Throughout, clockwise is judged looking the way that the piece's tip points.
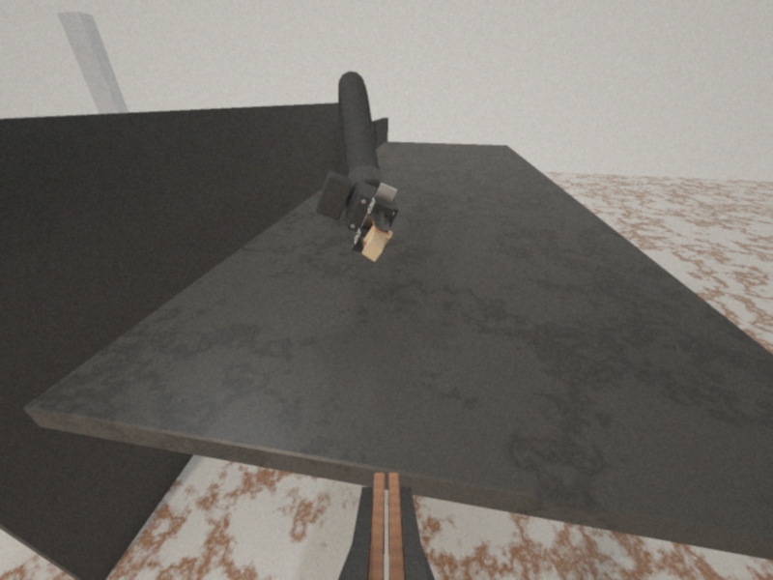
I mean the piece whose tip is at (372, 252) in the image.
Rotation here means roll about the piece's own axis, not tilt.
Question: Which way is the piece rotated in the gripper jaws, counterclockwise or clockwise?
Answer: Counterclockwise

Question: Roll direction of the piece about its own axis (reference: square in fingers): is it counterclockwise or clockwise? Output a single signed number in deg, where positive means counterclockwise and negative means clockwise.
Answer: +7

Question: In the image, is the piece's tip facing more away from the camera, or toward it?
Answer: Toward
